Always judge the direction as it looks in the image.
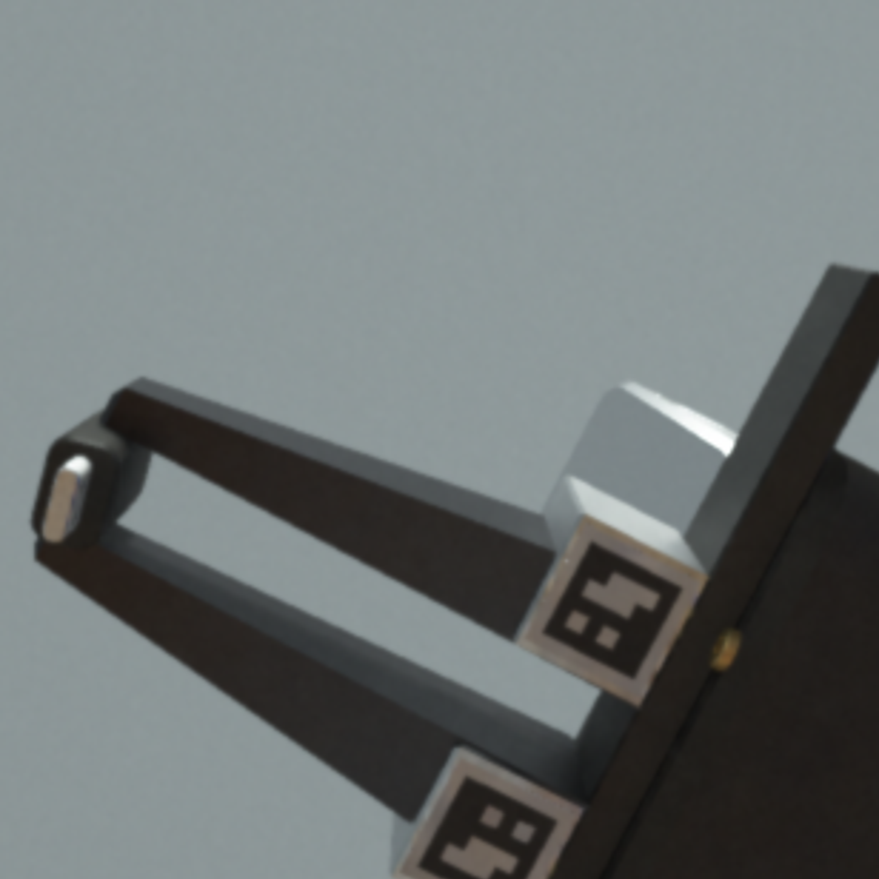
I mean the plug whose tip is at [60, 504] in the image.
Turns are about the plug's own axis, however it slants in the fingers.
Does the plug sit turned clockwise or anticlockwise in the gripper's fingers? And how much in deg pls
anticlockwise, 13 degrees
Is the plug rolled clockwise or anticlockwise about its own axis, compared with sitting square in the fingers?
anticlockwise
